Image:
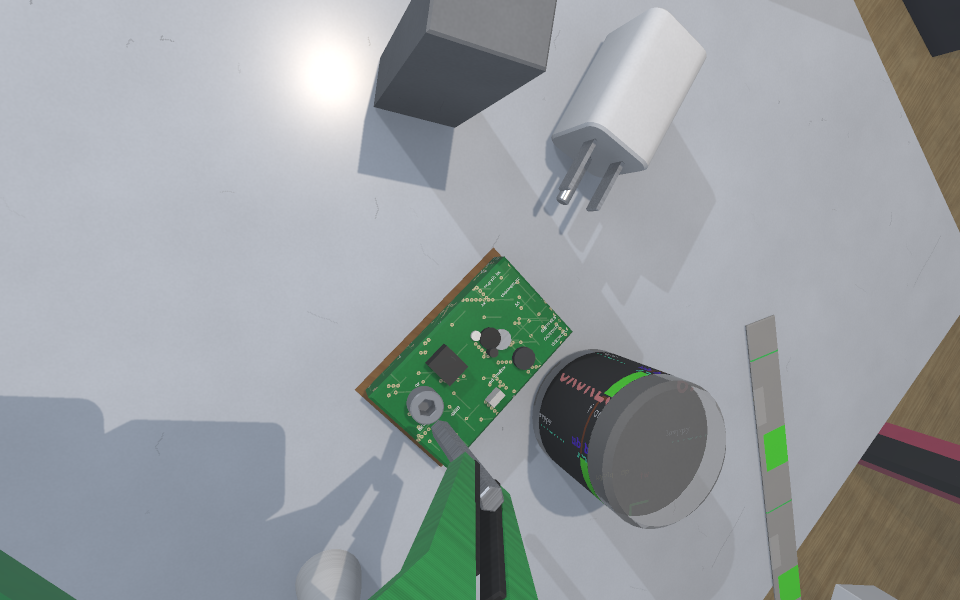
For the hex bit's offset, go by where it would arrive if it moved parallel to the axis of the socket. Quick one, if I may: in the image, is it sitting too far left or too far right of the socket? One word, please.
left
